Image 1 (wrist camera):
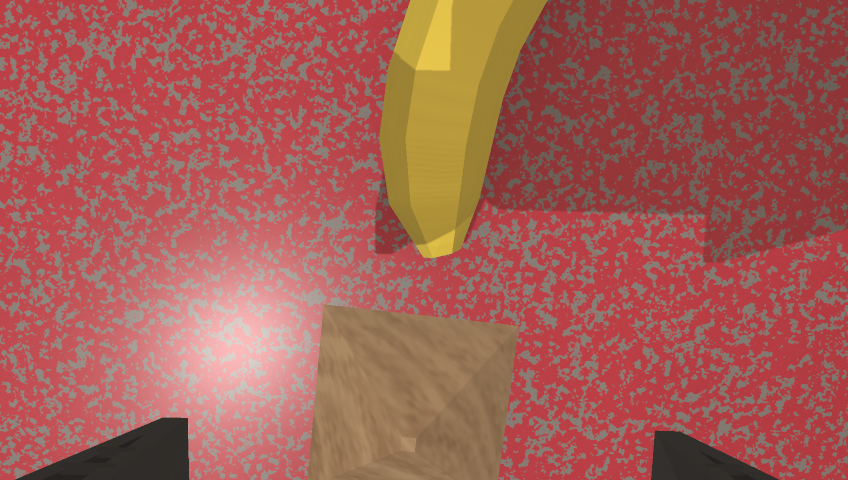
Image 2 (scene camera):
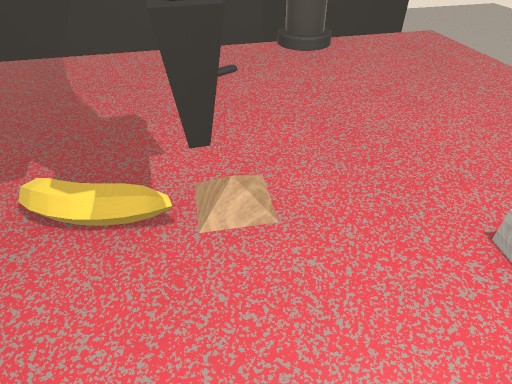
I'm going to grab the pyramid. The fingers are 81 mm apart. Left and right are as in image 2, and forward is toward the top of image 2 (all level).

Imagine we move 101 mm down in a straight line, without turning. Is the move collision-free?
No
